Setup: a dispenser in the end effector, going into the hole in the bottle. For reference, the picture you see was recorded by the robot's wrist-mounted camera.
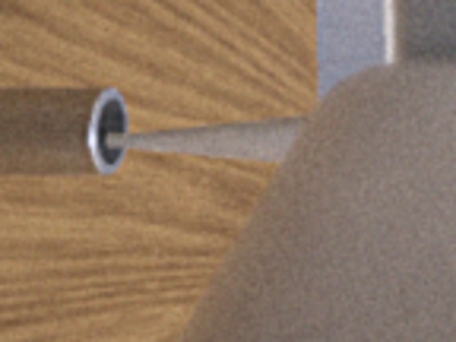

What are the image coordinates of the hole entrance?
(112, 131)
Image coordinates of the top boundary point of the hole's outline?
(113, 97)
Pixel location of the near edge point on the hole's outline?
(97, 130)
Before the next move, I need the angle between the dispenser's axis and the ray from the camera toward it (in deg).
68°
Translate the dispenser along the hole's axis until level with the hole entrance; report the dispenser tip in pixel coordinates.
(107, 140)
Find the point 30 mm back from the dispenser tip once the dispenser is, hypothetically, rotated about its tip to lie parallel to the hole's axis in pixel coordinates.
(267, 140)
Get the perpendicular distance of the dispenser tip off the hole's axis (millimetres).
2.7 mm
